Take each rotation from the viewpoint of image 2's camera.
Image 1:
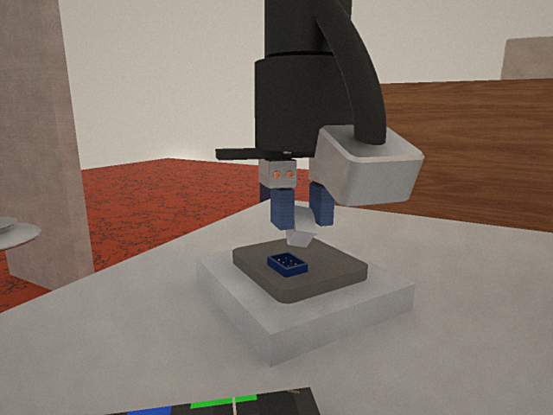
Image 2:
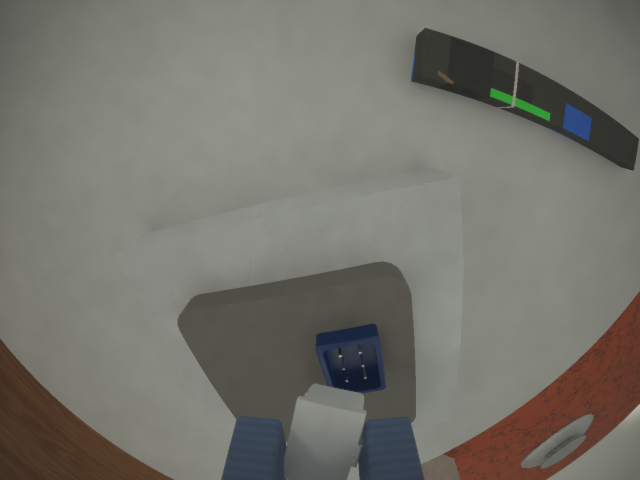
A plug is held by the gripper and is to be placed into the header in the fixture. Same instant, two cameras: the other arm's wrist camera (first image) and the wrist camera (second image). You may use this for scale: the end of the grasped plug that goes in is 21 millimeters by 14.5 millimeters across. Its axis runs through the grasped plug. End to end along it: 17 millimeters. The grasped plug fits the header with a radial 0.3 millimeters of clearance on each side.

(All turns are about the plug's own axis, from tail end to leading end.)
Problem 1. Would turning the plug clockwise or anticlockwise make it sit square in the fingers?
anticlockwise
